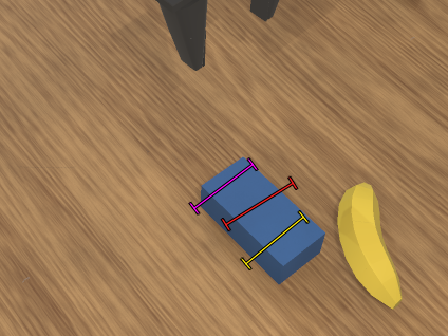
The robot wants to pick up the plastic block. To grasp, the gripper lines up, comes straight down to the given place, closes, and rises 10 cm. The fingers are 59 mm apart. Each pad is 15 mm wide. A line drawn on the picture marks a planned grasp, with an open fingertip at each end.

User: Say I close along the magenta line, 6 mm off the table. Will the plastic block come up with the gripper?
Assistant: Yes
